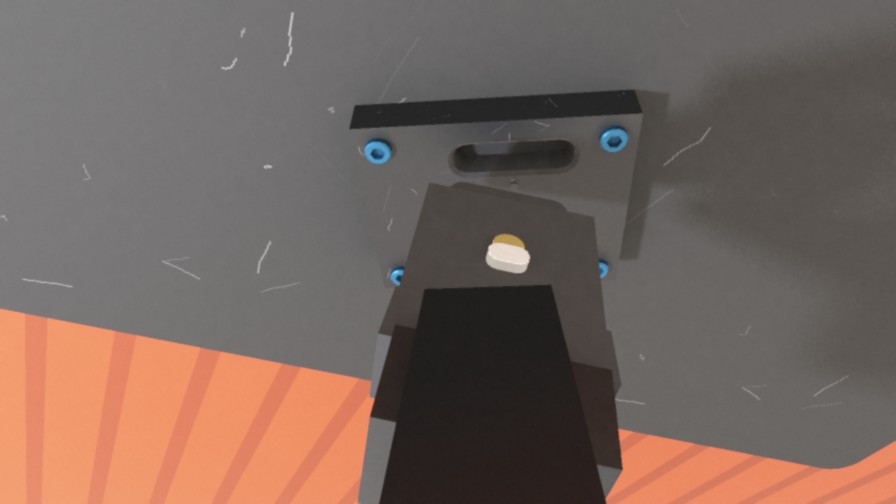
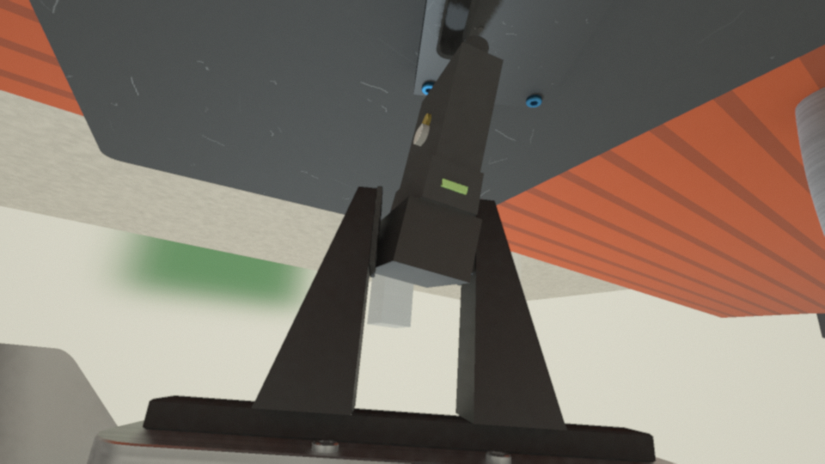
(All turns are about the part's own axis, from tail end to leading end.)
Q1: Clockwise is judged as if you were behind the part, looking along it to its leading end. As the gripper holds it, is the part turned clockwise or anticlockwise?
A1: clockwise

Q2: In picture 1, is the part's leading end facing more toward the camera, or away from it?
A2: away

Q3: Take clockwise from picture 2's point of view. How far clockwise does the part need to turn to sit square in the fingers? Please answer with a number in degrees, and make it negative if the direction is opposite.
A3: -13

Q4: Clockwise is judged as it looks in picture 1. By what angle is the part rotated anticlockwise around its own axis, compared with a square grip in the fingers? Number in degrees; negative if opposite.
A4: -13

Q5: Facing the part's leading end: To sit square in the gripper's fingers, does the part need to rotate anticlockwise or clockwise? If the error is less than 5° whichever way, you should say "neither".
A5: clockwise
